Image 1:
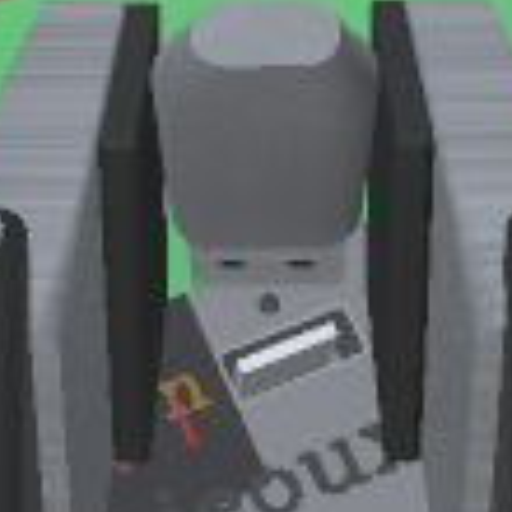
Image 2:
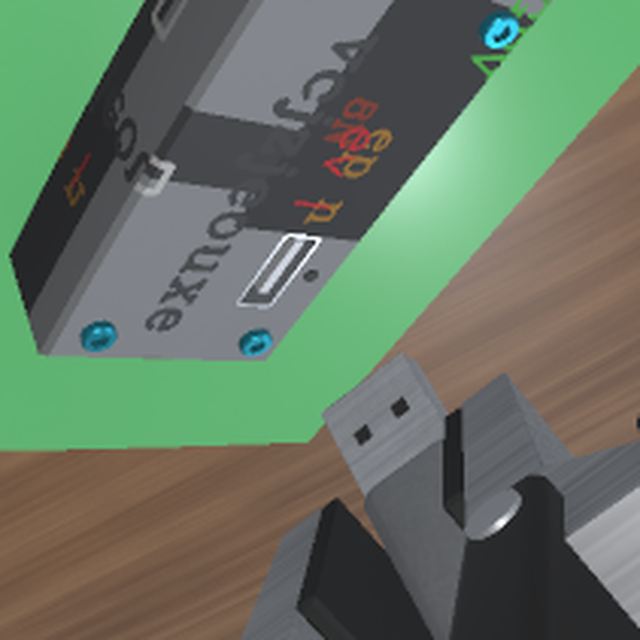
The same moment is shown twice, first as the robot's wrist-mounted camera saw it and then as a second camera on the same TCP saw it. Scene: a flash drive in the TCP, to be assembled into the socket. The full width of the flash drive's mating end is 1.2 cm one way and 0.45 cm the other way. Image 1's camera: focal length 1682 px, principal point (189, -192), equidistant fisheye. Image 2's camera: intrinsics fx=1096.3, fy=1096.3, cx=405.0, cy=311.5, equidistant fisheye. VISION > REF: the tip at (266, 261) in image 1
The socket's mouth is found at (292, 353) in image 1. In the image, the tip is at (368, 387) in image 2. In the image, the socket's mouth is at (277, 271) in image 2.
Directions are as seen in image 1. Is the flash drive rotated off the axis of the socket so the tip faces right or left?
right

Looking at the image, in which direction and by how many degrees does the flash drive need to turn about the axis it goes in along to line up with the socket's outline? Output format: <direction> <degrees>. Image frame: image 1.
counterclockwise 24

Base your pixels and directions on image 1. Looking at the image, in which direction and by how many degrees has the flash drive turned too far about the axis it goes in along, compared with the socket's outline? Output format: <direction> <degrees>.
clockwise 24

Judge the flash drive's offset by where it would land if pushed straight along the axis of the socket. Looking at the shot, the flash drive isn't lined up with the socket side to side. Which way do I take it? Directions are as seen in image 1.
Right

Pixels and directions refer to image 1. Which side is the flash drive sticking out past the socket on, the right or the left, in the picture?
left

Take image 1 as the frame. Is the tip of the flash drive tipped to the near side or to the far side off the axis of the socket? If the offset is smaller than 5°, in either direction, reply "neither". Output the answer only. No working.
neither

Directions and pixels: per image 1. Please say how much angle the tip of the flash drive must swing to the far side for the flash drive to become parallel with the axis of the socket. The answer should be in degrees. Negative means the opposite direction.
-1

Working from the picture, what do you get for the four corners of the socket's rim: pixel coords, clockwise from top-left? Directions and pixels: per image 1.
(219, 355), (342, 306), (364, 350), (240, 402)

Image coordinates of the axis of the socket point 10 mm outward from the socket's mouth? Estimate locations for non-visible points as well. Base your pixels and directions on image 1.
(298, 319)

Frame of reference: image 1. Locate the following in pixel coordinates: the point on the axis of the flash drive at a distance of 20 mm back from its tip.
(266, 166)

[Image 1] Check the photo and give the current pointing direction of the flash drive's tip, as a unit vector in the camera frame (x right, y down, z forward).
[0.04, 0.57, 0.82]

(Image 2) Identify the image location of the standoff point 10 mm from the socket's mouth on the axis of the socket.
(308, 334)

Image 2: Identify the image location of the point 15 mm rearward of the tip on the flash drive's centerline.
(428, 493)

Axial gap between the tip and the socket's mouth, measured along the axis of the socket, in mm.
19.3 mm

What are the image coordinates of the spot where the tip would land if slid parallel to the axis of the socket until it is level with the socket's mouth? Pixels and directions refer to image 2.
(304, 262)

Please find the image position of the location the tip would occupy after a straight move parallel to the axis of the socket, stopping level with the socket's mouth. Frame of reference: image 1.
(258, 334)
